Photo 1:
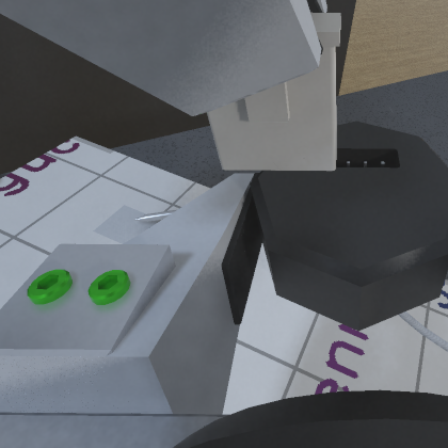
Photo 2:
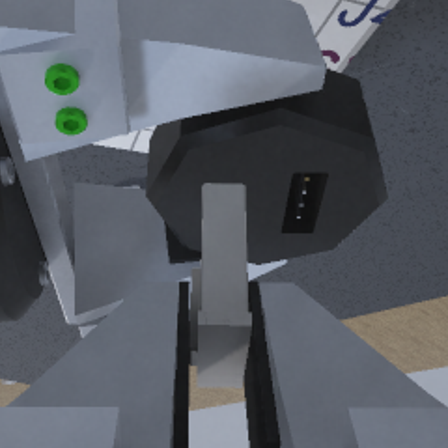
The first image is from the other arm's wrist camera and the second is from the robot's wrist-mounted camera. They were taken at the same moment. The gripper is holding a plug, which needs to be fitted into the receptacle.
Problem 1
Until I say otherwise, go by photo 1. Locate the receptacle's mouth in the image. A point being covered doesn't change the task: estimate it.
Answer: [357, 157]
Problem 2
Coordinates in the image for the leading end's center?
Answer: [281, 158]
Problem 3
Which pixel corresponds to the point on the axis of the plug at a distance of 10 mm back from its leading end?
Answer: [275, 112]
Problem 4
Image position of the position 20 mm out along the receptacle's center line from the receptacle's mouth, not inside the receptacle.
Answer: [359, 84]
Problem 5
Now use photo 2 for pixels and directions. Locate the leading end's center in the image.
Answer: [221, 219]
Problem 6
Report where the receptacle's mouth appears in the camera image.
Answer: [303, 204]
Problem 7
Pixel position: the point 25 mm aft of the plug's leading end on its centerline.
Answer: [221, 357]
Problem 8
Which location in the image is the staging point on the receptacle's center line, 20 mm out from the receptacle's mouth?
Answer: [314, 291]
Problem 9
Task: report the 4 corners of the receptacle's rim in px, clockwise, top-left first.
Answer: [292, 172], [329, 172], [313, 233], [280, 233]
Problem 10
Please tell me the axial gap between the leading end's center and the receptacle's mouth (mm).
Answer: 14.5 mm
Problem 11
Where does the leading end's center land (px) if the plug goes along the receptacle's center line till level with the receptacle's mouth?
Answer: [220, 156]
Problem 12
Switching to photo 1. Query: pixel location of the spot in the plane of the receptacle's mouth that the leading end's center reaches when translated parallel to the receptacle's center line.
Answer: [288, 212]
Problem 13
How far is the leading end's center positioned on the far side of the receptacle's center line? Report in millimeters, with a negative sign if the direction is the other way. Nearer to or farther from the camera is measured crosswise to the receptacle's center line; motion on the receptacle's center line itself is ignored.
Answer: -16.3
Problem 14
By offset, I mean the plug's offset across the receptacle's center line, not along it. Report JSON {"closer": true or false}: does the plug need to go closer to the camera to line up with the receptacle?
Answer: {"closer": false}
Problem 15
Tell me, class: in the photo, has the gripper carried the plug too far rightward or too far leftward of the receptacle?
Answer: It has carried it too far leftward.
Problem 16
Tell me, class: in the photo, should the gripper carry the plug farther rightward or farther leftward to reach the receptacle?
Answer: It should carry it farther rightward.
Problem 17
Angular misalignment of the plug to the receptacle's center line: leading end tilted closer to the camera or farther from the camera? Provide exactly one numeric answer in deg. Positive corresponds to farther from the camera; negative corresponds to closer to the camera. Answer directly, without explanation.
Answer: 1
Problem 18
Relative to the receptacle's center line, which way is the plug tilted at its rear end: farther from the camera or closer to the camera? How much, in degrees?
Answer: closer, 1°
